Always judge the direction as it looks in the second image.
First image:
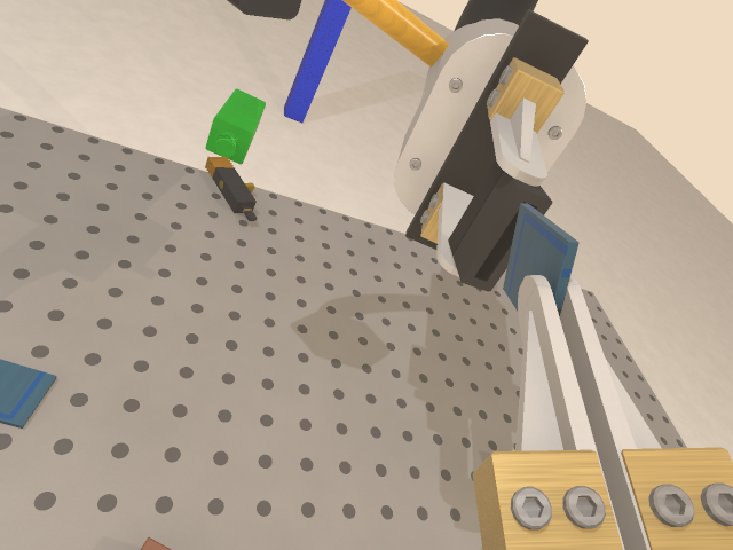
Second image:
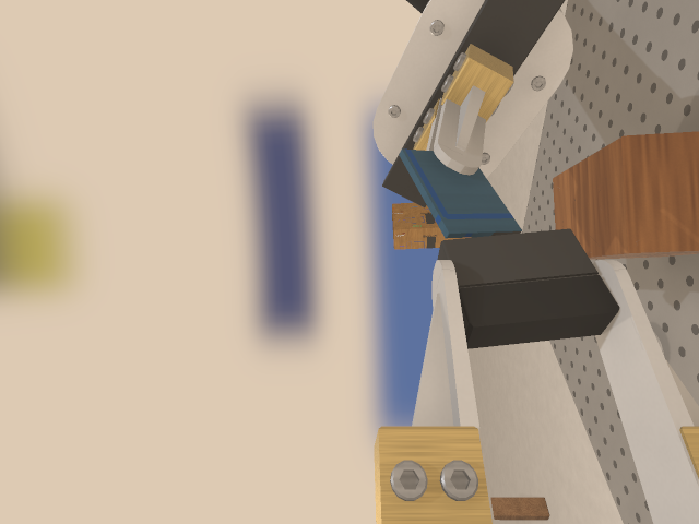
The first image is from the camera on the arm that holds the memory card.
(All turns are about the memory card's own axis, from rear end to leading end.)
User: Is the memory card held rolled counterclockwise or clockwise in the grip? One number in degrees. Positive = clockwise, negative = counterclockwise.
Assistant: -5.1
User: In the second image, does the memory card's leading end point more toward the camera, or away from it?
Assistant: Toward
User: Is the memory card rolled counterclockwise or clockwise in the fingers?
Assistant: Counterclockwise
